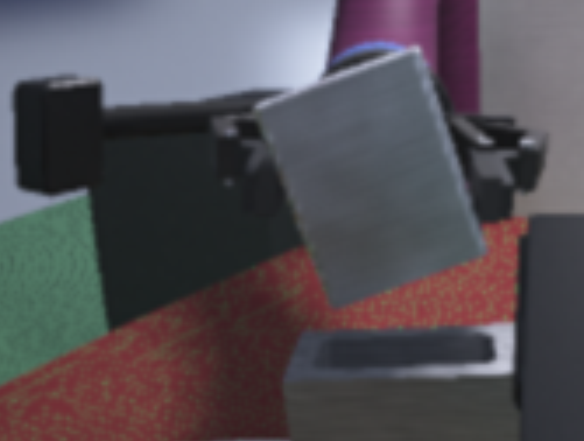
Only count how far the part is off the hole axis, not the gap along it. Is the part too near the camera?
No
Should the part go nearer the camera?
Yes
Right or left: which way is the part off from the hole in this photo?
It's off to the right.
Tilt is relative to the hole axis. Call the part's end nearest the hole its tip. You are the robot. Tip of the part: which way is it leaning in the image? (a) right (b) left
a
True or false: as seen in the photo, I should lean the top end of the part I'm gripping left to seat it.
False
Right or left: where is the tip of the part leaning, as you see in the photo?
right
